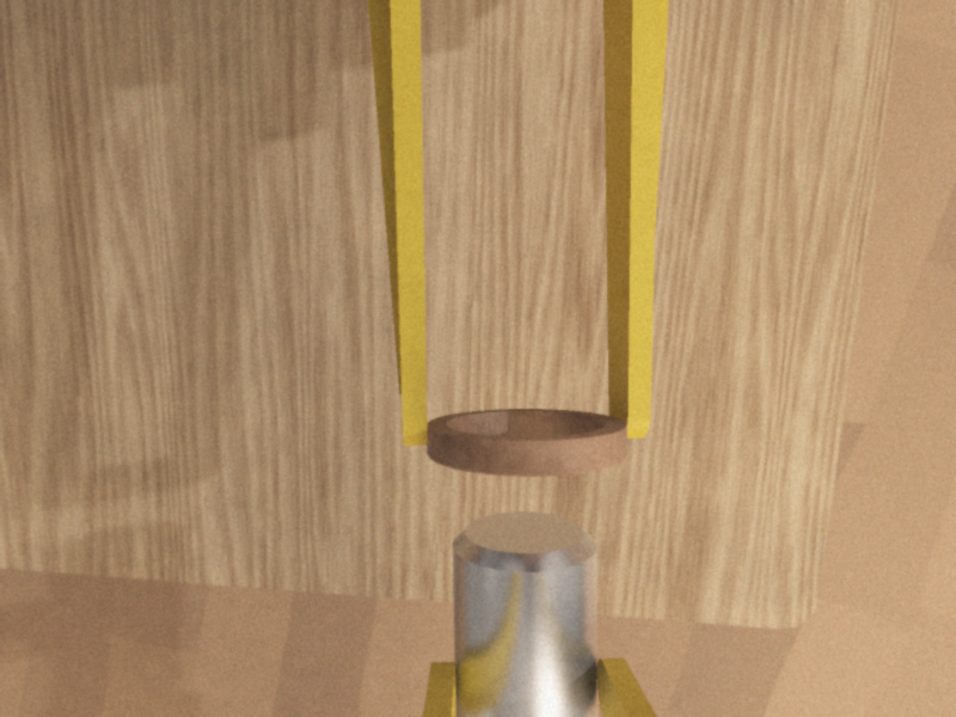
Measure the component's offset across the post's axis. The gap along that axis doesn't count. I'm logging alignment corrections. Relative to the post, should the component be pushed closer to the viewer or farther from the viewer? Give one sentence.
It should be pushed farther from the viewer.
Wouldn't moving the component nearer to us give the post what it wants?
No
